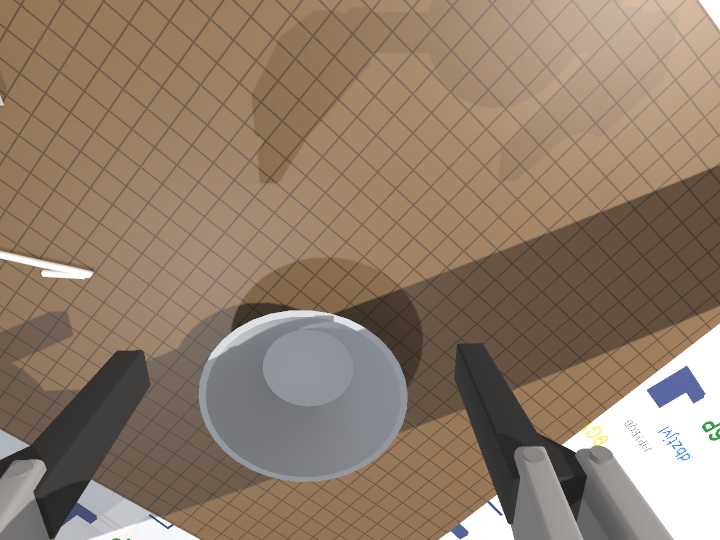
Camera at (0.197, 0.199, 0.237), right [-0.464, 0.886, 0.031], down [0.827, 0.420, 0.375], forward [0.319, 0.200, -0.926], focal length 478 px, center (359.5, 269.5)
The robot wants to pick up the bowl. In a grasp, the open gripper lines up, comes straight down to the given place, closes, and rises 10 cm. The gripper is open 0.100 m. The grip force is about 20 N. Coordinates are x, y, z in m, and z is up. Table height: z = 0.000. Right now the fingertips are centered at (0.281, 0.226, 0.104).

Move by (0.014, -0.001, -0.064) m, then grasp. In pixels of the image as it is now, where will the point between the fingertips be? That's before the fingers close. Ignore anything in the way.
(297, 309)

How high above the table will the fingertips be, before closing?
0.041 m

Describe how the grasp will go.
The fingers miss it, and close on air.

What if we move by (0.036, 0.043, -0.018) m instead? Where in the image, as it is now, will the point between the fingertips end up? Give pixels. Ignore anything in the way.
(365, 448)

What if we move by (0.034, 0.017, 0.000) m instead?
(304, 455)

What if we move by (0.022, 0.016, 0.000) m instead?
(318, 430)

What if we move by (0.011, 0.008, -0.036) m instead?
(316, 344)

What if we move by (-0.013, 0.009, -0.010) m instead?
(345, 330)

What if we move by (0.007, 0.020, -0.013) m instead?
(347, 380)

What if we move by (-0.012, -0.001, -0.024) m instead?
(319, 302)

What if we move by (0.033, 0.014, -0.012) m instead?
(300, 428)
